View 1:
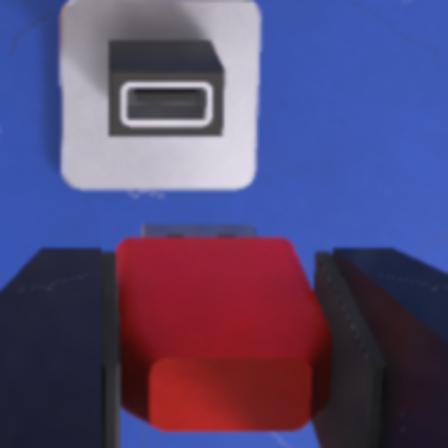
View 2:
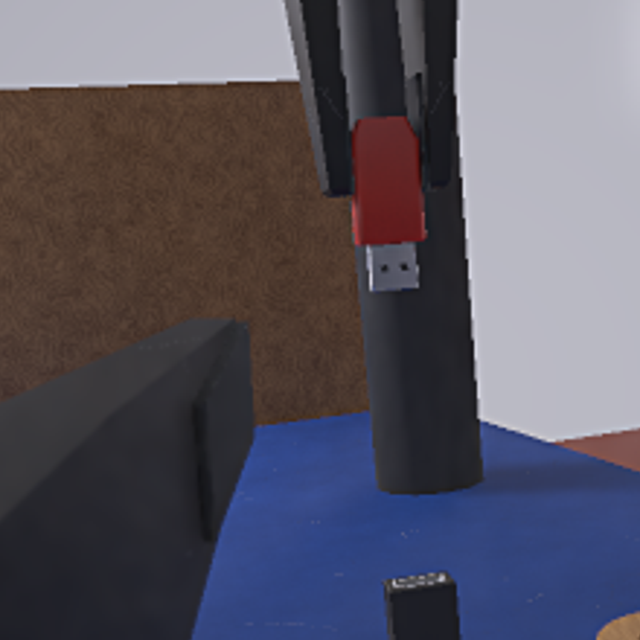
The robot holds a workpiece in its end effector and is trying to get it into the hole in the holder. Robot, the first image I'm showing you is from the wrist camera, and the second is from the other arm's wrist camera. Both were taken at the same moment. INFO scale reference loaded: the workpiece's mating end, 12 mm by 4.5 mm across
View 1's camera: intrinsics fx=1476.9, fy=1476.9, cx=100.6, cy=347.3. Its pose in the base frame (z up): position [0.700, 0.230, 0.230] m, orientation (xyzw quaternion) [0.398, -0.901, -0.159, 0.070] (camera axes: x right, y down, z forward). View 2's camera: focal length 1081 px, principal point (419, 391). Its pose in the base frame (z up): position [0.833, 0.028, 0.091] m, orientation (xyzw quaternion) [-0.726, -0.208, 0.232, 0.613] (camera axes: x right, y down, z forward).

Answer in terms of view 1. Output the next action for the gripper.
It's lined up and straight, so guide it straight in.
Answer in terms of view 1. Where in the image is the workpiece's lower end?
(197, 243)
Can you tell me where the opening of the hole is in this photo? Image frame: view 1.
(166, 104)
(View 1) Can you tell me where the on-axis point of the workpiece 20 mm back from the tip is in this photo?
(209, 302)
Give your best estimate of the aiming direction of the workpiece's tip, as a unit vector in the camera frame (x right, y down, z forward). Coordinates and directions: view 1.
[0.00, -0.34, 0.94]
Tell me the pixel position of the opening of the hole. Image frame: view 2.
(419, 580)
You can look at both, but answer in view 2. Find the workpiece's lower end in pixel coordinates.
(394, 289)
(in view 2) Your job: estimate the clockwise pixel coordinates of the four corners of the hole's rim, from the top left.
(394, 581), (439, 574), (444, 580), (397, 586)
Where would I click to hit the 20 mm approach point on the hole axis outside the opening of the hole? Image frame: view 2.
(413, 508)
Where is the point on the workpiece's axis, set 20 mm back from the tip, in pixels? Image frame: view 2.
(388, 212)
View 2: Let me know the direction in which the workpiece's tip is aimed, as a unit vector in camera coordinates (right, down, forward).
[0.08, 0.99, 0.14]
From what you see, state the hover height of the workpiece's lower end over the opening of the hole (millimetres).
79
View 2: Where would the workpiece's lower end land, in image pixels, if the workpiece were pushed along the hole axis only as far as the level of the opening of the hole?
(419, 580)
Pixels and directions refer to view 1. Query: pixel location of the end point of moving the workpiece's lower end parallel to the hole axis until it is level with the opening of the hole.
(166, 105)
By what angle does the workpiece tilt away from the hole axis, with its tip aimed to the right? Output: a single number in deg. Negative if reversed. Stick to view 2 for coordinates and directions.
0
